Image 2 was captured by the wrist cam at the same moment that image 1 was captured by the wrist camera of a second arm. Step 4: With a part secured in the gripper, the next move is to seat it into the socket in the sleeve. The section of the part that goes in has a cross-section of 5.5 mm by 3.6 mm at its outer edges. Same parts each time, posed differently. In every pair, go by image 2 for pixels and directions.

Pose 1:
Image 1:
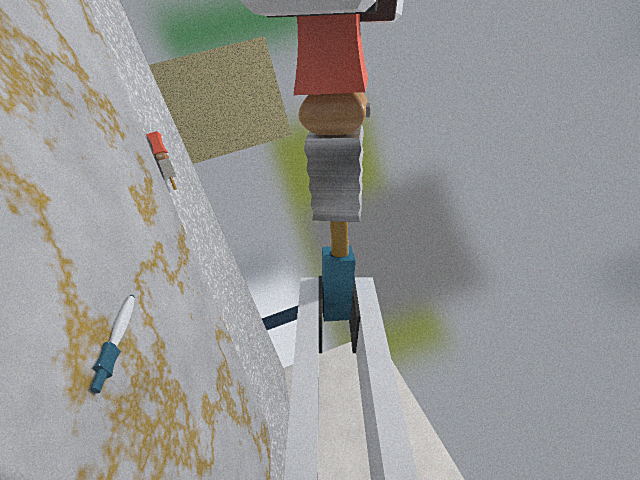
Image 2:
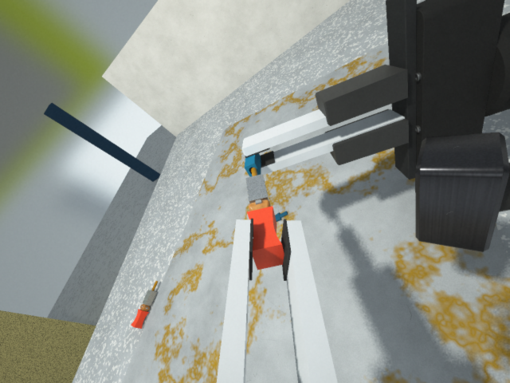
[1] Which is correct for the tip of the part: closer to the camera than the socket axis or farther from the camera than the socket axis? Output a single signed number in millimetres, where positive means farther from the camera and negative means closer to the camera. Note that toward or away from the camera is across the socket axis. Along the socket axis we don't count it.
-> -0.9
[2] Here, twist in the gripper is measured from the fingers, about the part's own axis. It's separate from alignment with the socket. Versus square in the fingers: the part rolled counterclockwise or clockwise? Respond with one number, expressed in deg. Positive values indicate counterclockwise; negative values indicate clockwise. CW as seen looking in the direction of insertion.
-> 13
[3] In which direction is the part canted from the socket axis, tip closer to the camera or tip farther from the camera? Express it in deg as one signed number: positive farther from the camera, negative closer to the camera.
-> -2
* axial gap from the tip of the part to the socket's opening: 1.0 mm

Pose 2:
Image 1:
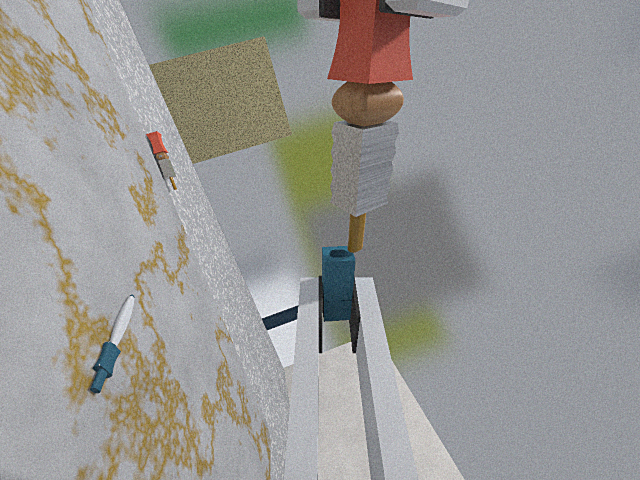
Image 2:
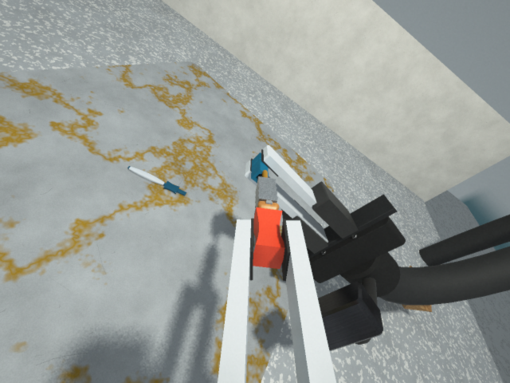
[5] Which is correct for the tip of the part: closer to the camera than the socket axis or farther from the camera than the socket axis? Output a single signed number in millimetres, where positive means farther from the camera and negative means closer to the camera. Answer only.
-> -4.1
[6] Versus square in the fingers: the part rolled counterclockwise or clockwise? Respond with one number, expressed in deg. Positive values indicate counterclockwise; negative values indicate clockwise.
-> -8
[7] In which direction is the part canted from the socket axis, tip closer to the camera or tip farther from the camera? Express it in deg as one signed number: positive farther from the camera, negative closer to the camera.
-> 0
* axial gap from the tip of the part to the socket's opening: 1.4 mm

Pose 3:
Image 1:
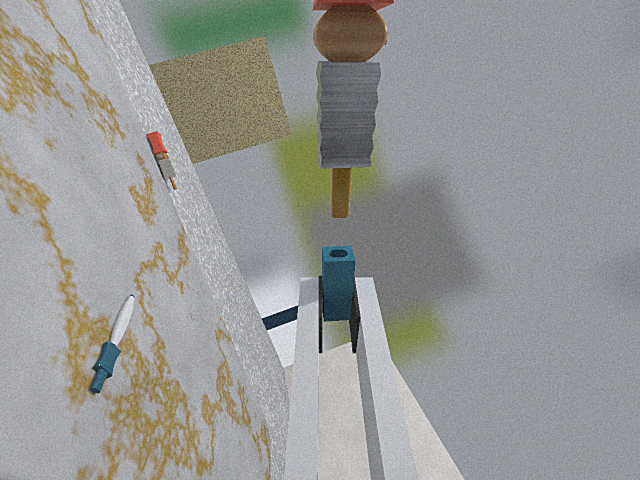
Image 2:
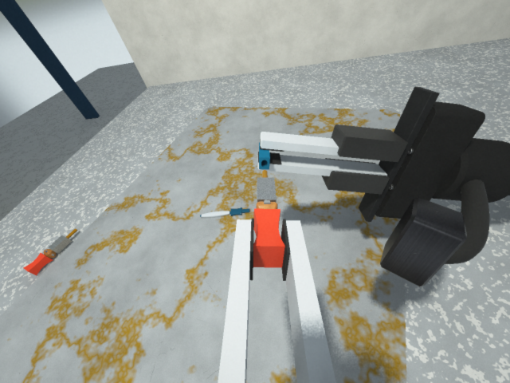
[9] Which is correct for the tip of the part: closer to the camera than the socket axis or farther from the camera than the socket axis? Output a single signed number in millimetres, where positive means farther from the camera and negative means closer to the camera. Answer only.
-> 0.0
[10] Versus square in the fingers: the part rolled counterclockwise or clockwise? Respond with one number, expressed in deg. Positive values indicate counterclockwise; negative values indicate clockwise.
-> 0
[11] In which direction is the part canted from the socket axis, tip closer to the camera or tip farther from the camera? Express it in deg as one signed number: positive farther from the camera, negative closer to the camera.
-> 0
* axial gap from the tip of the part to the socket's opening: 14.4 mm

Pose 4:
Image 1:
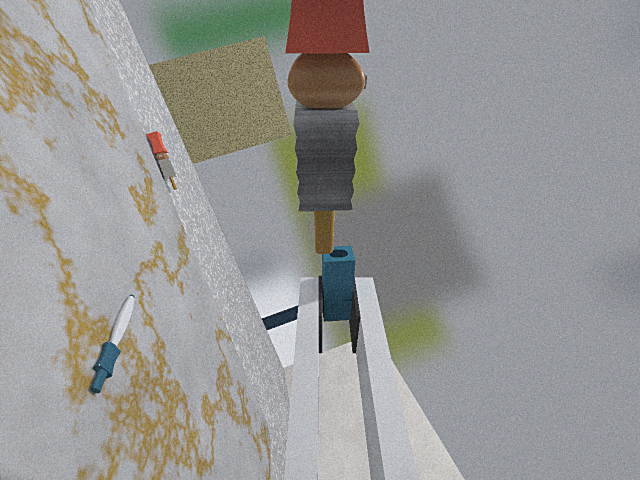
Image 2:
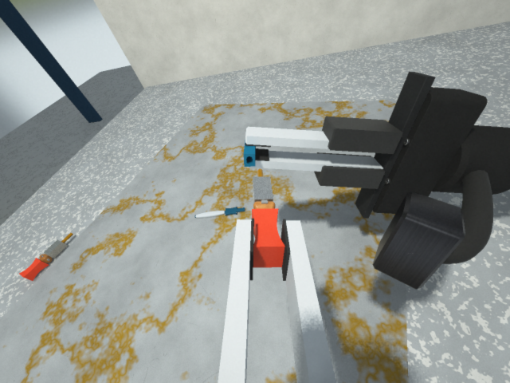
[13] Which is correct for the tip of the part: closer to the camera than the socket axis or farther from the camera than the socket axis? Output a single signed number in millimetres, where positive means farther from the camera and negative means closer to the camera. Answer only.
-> 5.2
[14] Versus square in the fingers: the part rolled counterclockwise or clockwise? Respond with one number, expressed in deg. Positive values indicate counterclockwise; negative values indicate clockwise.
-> 0
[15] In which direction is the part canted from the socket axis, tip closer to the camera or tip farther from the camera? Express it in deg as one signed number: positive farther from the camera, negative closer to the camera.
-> 0
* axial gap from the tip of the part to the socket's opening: 7.1 mm
